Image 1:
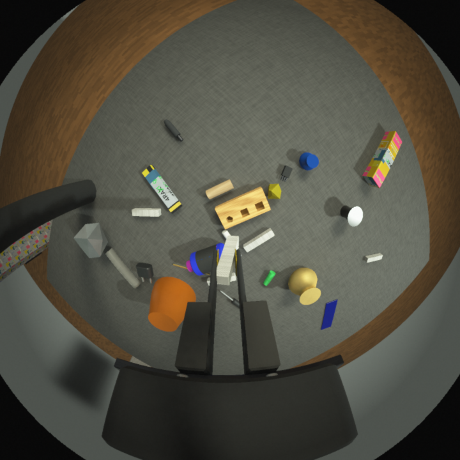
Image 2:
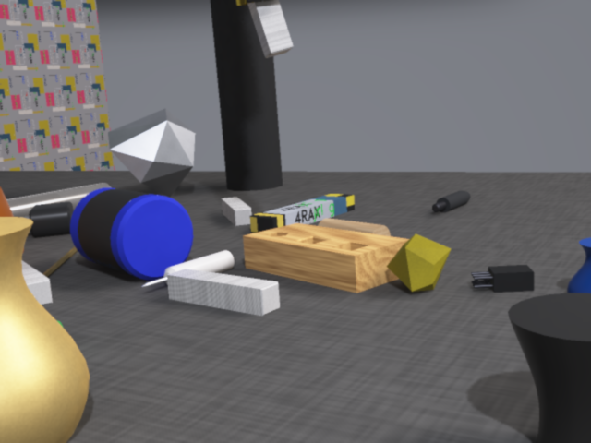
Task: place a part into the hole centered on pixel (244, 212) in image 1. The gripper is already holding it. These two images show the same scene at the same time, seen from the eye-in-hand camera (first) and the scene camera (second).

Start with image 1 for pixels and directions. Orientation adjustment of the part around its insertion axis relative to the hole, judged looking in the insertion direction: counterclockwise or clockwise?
counterclockwise
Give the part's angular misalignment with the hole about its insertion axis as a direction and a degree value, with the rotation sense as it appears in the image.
clockwise 24 deg
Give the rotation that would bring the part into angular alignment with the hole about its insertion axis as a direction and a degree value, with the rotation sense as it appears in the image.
anticlockwise 24 deg
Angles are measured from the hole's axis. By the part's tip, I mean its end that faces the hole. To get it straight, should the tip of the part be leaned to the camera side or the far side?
Lean it 11° to the far side.
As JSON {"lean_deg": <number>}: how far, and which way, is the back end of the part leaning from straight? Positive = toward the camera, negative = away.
{"lean_deg": -11}
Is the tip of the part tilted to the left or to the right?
The tip is tilted to the right.
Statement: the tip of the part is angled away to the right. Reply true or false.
true
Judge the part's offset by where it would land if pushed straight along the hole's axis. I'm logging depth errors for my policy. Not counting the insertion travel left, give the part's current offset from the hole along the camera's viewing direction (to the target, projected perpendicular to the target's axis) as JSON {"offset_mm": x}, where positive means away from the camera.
{"offset_mm": 4}
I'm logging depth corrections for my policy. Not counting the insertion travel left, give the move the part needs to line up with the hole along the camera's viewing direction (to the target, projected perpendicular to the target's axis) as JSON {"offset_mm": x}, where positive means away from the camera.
{"offset_mm": -4}
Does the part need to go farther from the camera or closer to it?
Closer to the camera, by 4 mm.
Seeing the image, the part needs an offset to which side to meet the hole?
The right
